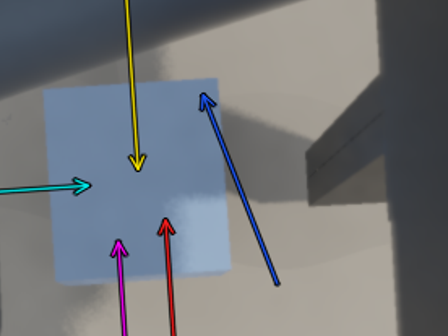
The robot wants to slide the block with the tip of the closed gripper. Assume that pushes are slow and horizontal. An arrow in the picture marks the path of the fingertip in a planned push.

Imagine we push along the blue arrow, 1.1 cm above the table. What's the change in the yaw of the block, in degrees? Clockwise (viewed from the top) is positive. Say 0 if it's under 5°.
-12
